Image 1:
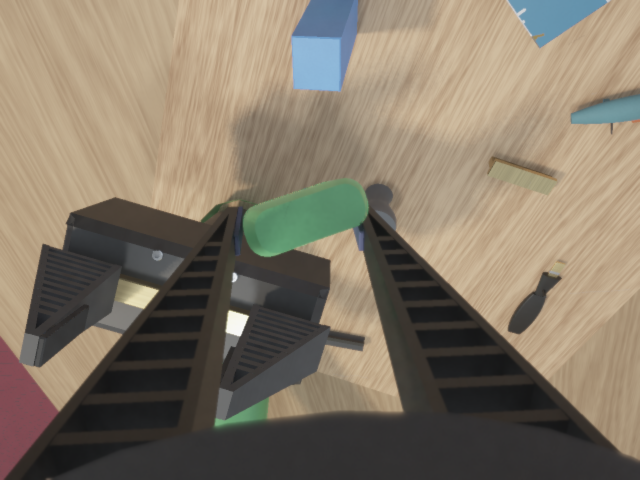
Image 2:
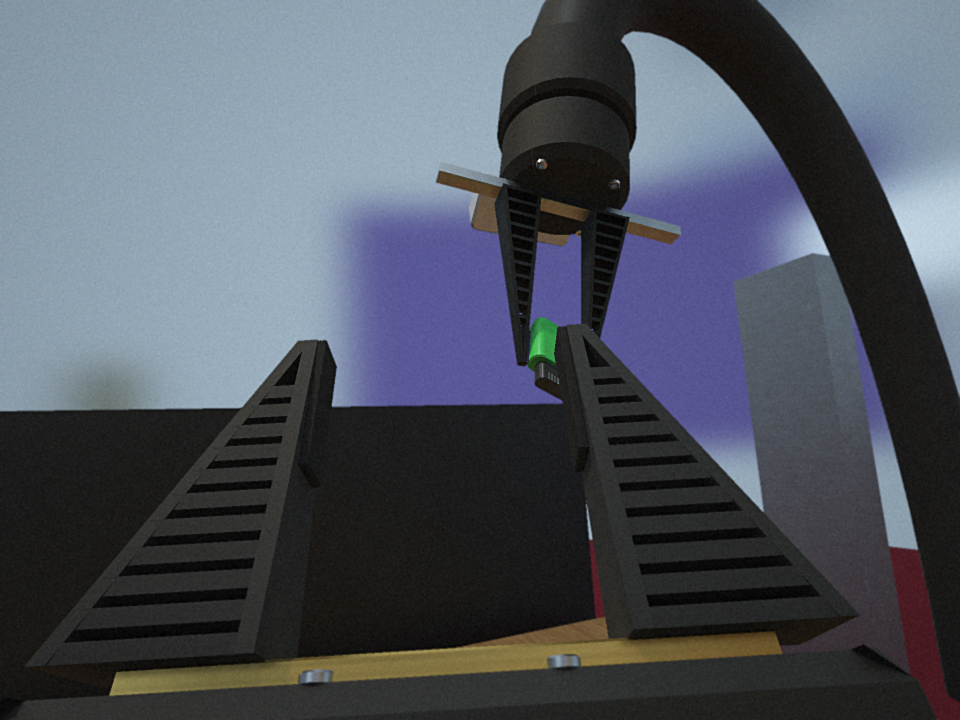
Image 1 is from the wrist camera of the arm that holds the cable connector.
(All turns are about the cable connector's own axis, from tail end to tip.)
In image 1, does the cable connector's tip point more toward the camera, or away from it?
Away

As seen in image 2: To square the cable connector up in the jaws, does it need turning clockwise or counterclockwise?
Counterclockwise

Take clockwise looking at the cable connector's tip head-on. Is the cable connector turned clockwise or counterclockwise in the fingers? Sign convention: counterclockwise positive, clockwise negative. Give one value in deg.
-17

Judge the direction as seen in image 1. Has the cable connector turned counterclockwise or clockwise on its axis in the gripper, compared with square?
Counterclockwise

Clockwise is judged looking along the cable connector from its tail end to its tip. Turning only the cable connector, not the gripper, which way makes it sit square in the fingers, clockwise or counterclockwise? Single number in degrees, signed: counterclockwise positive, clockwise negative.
-17
